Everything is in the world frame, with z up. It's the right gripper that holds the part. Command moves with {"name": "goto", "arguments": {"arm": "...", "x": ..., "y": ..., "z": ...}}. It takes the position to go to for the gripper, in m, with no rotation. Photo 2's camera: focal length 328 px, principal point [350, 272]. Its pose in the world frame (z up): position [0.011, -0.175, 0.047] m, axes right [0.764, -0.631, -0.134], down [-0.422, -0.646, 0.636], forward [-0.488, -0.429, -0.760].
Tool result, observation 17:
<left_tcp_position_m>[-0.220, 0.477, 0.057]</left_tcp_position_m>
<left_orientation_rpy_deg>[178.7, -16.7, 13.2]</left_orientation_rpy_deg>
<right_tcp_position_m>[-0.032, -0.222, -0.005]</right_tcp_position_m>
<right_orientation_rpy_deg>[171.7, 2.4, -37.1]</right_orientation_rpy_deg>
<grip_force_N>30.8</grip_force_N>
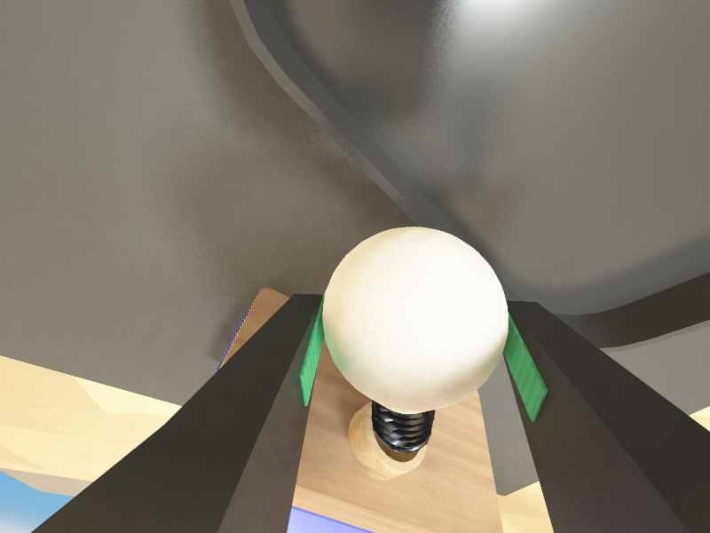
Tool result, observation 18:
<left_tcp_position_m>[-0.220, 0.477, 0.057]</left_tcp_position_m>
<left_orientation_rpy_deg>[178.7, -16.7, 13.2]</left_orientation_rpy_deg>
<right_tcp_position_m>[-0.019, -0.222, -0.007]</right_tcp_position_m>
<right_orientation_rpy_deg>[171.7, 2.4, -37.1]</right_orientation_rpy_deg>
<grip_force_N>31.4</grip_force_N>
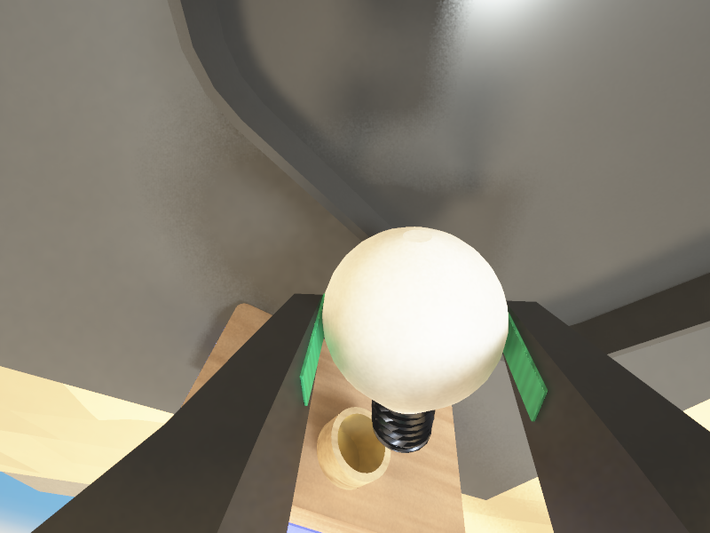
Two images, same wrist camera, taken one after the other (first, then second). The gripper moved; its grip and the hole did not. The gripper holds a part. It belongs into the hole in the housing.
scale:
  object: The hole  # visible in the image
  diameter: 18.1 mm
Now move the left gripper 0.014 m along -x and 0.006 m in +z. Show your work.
Now at [-0.220, 0.477, 0.057]
Move by [-0.014, 0.000, 0.006]
x: -0.220 - 0.014 = -0.234
y: 0.477 + 0.000 = 0.477
z: 0.057 + 0.006 = 0.063
Final answer: {"name": "goto", "arguments": {"arm": "left", "x": -0.234, "y": 0.477, "z": 0.063}}

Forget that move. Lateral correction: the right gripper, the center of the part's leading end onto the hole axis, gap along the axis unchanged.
{"name": "goto", "arguments": {"arm": "right", "x": -0.019, "y": -0.222, "z": -0.009}}
